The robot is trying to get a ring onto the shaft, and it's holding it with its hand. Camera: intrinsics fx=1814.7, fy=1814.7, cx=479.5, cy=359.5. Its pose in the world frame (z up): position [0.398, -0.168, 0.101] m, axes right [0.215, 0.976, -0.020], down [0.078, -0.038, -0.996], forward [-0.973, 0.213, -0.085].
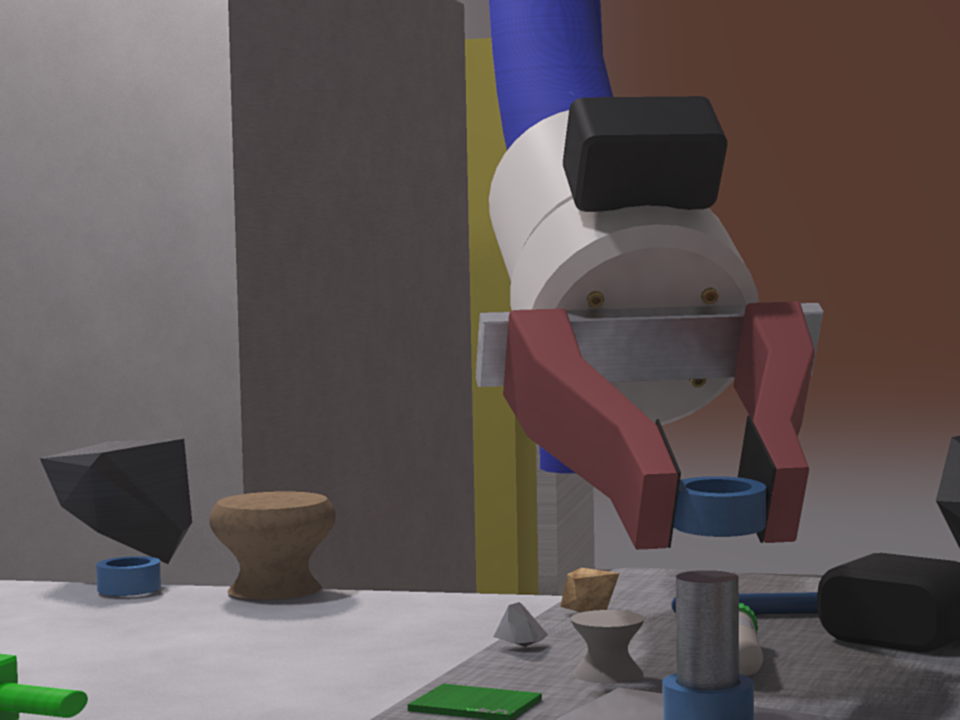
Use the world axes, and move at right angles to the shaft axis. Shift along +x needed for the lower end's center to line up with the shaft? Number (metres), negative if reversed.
-0.0110
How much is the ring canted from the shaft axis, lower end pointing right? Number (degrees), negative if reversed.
-1
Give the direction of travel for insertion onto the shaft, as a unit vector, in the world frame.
[0.00, 0.00, -1.00]
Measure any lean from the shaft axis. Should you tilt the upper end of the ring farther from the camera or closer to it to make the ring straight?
farther
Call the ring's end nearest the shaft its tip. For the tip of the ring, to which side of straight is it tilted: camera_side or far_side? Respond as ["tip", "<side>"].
["tip", "far_side"]
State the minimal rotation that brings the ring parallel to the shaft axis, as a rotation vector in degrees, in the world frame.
[0, -4, 0]
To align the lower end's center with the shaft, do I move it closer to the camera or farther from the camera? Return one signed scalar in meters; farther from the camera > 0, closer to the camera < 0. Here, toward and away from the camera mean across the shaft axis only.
0.0106
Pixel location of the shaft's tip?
(707, 576)
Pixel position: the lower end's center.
(718, 525)
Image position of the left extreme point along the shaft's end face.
(675, 576)
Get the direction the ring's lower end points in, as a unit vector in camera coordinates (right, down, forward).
[0.01, 0.99, 0.15]
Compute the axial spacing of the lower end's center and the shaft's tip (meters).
0.0155 m
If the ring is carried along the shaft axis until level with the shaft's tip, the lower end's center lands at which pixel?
(718, 585)
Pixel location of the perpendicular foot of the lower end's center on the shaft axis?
(706, 518)
